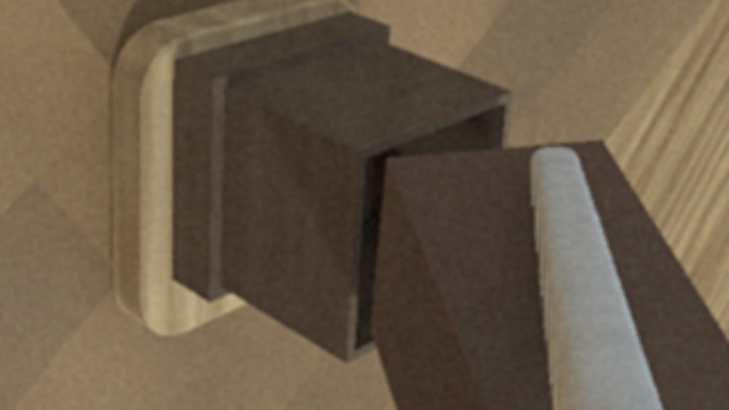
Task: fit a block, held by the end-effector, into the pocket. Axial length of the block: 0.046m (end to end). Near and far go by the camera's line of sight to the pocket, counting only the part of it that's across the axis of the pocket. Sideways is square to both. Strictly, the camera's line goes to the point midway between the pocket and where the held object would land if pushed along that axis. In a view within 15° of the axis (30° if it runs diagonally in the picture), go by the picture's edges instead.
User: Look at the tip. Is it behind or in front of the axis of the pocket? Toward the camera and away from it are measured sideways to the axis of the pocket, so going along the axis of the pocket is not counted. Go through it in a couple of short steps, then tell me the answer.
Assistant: Tip at (483, 235), pocket at (432, 223)
Gap along the axis ≈ 13.1 mm
Pushed straight in, it lands at (410, 200)
Its miss has a component of 30.5 px toward the viewer
Scale that way ≈ 4.16 px/mm
Offset = 30.5 / 4.16 = 7.3 mm
So: In front
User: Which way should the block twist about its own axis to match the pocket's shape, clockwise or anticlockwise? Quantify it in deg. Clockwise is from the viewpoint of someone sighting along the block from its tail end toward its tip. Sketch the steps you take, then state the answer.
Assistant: Across its tip, its midline runs from (378, 246) to (584, 225)
Matched to the pocket, that would run from (379, 239) to (583, 232)
So it's rolled about 5° anticlockwise
So: Clockwise, 5°
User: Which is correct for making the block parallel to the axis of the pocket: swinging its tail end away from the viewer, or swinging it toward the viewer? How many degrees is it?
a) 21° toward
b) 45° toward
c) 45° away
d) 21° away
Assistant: d
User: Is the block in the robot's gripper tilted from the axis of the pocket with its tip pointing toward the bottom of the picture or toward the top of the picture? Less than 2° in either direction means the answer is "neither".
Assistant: Up
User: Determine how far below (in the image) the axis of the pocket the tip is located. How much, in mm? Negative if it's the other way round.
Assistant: -1.5
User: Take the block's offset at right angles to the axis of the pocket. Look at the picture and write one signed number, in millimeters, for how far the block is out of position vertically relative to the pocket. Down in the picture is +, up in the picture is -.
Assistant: -1.5 mm
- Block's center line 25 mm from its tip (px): (548, 376)
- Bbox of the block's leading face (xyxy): [370, 138, 601, 328]
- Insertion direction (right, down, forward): [-0.74, -0.27, 0.62]
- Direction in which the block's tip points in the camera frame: [-0.25, -0.51, 0.82]
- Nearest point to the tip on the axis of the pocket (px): (505, 259)
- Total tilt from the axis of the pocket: 33°
